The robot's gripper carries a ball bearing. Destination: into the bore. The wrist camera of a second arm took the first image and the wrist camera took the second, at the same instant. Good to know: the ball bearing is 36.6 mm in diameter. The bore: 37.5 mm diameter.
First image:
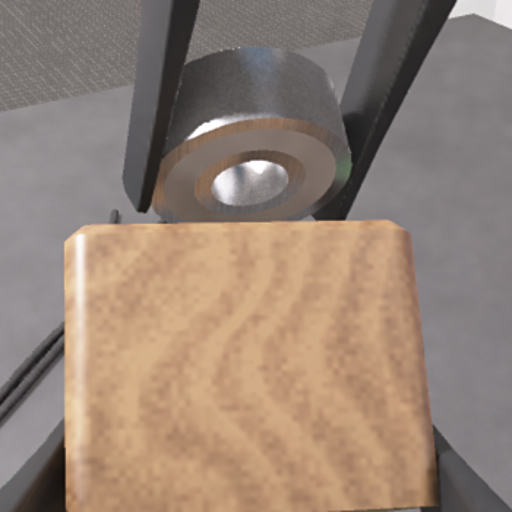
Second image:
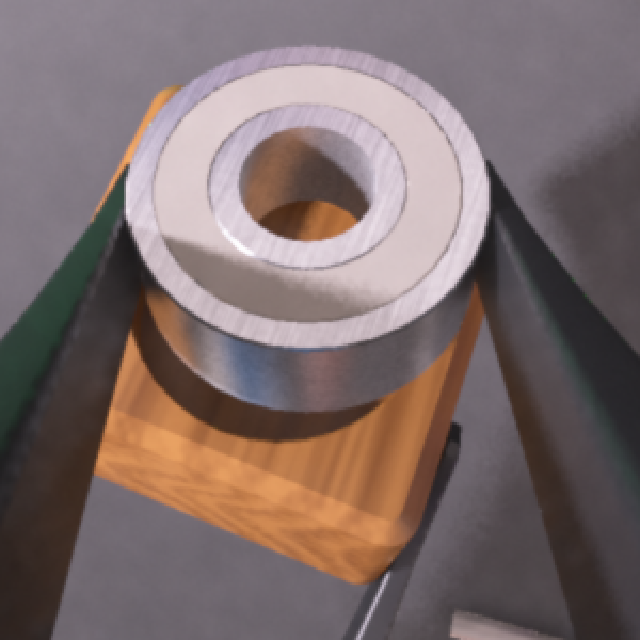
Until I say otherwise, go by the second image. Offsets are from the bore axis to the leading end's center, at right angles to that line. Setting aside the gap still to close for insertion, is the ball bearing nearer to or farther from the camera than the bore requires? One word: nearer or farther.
nearer
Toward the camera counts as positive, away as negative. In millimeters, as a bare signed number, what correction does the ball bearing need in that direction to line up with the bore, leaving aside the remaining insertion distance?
-1.8
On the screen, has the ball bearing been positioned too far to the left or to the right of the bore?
It has been positioned too far to the right.
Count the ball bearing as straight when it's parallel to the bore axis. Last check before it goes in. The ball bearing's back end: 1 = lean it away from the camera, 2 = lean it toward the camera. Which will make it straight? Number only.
2
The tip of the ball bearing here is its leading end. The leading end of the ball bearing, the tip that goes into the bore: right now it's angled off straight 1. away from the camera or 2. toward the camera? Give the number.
2
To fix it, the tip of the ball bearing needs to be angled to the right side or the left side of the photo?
It needs to be angled to the left side.
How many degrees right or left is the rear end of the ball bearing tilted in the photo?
3° left.
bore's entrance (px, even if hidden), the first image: (236, 272)
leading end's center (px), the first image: (250, 184)
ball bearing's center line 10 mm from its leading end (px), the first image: (241, 137)
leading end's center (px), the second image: (308, 253)
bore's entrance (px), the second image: (280, 286)
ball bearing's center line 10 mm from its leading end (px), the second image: (307, 204)
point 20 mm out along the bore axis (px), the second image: (283, 222)
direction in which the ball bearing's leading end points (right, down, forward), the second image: [0.03, 0.61, 0.79]
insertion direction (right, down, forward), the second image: [-0.01, 0.49, 0.87]
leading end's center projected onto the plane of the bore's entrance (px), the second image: (303, 301)
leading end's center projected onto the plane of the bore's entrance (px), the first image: (255, 270)
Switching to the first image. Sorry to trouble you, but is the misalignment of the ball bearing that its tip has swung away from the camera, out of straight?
No
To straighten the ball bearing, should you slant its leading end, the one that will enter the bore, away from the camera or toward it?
away
